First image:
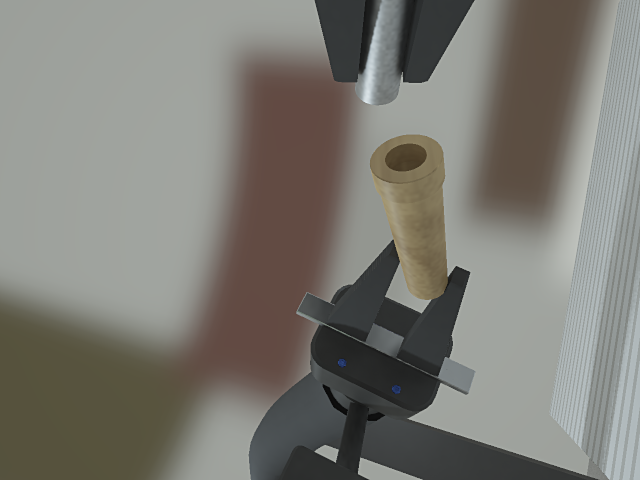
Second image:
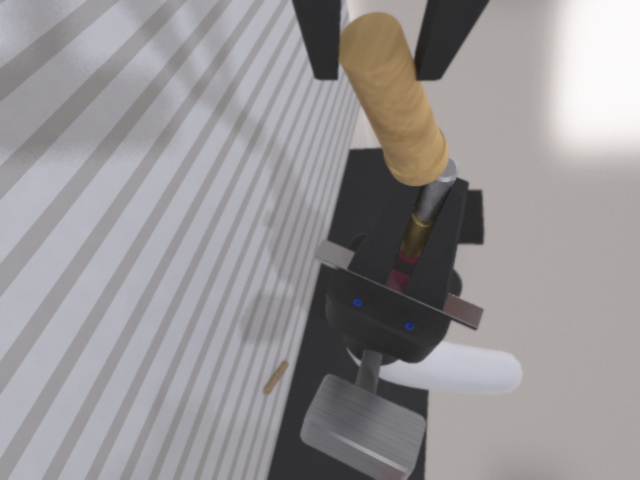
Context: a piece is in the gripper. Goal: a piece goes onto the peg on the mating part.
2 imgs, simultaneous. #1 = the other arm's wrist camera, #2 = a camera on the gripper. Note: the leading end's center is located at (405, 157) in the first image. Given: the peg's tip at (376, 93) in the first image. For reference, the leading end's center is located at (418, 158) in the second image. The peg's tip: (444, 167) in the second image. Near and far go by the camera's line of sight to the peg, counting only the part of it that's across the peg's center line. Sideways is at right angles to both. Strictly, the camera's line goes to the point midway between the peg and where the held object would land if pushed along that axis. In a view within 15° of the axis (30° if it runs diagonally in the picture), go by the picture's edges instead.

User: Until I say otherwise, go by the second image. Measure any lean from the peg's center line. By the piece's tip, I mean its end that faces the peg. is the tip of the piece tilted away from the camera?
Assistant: yes
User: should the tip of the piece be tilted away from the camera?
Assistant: no
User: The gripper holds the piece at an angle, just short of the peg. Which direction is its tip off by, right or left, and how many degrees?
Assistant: Right, 16 degrees
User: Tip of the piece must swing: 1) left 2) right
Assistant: 1
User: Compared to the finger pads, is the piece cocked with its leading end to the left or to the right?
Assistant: right
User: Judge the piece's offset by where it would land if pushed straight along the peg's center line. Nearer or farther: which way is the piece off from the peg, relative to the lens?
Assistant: Nearer
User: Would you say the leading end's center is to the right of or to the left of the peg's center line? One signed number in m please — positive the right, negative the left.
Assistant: -0.0100
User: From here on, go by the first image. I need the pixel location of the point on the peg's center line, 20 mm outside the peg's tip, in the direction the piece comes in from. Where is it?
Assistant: (370, 143)
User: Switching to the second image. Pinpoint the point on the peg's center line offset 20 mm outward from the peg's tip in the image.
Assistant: (455, 139)
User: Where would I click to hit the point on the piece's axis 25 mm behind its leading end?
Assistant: (403, 124)
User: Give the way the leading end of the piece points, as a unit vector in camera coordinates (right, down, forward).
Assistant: [0.34, 0.26, 0.90]
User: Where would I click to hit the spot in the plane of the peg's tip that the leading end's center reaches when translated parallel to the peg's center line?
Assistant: (412, 177)
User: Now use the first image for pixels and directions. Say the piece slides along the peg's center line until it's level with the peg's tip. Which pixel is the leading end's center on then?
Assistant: (414, 119)
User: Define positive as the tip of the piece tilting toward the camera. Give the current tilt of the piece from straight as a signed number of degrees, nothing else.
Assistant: -8
